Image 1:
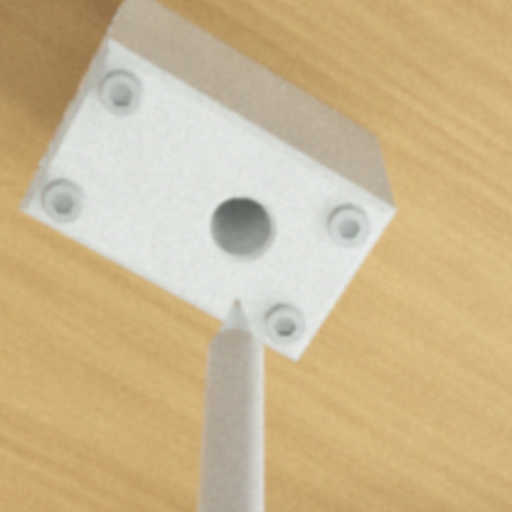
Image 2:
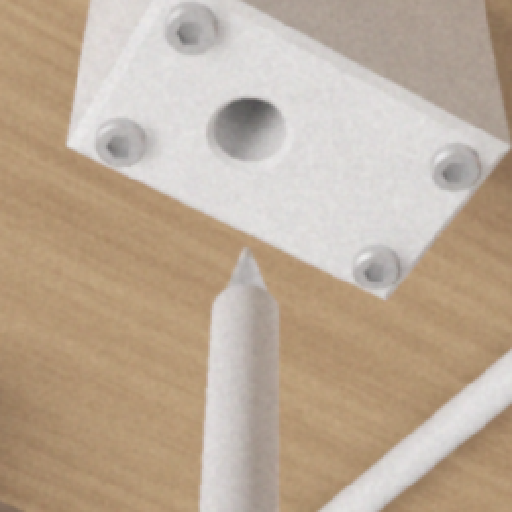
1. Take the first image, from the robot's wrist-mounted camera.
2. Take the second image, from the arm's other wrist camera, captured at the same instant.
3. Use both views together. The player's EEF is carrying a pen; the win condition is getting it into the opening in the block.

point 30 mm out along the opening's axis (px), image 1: [236, 301]
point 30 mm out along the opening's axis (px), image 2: [247, 272]
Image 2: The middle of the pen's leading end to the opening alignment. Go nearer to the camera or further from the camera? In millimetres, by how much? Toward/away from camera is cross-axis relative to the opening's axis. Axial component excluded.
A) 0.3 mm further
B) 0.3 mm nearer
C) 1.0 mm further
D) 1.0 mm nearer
C
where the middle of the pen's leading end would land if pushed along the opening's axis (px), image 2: [250, 127]
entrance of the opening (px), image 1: [240, 228]
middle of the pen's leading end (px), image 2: [247, 249]
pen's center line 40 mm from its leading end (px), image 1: [231, 467]
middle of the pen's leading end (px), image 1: [237, 300]
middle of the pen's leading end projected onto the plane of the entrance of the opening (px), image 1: [240, 234]
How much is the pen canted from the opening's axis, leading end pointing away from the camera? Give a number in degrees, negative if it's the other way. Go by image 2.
7
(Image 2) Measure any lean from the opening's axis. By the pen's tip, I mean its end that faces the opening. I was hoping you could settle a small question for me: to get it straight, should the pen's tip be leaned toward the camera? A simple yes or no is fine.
Yes
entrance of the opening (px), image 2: [250, 134]
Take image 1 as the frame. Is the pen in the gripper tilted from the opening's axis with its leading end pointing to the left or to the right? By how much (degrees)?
0 degrees
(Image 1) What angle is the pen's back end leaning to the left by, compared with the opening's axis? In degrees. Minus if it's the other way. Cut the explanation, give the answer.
0
